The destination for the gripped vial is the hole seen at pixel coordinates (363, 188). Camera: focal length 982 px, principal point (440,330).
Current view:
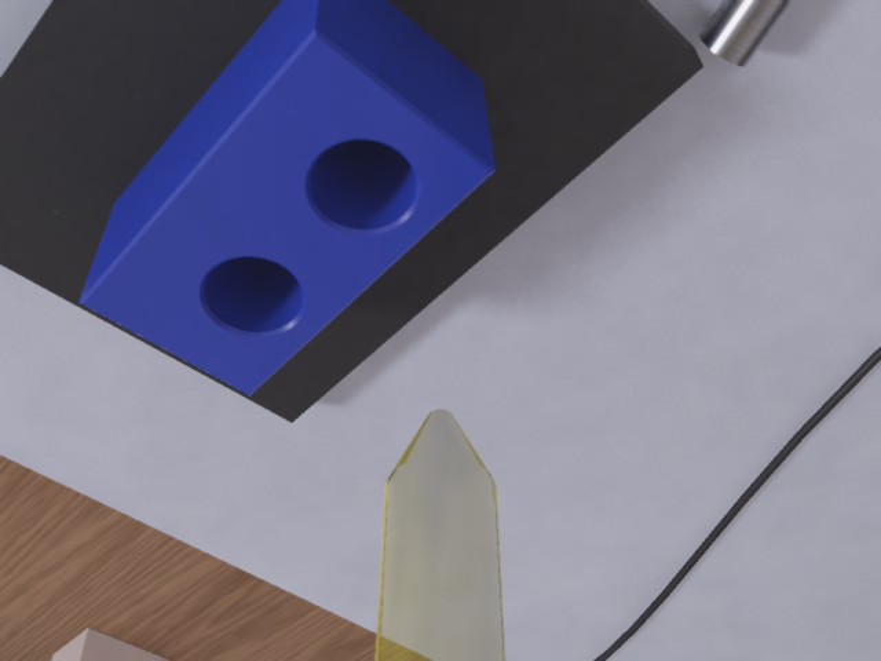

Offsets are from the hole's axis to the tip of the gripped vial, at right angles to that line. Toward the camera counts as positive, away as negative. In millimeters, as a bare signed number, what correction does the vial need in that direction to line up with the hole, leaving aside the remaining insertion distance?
23.2

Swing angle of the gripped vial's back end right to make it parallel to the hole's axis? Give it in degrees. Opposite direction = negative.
+2.3

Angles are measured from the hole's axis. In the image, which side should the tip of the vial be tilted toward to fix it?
Left

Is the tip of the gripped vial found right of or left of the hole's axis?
Right

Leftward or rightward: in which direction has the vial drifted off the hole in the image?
Rightward

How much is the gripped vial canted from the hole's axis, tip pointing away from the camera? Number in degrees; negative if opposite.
0.0

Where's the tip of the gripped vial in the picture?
(440,417)

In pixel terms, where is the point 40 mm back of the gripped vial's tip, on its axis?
(440,636)

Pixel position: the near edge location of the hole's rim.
(361,141)

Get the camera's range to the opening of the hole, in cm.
17.2 cm

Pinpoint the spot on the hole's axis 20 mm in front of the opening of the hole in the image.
(361,259)

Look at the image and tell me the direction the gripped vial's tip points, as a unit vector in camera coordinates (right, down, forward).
[0.00, -0.67, 0.75]

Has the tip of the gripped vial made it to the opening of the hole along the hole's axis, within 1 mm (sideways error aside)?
No

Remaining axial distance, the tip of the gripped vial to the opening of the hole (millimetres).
32.7 mm

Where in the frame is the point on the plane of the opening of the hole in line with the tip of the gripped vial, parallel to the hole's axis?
(433,291)

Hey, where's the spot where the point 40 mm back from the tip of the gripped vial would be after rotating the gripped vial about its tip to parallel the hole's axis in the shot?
(452,636)
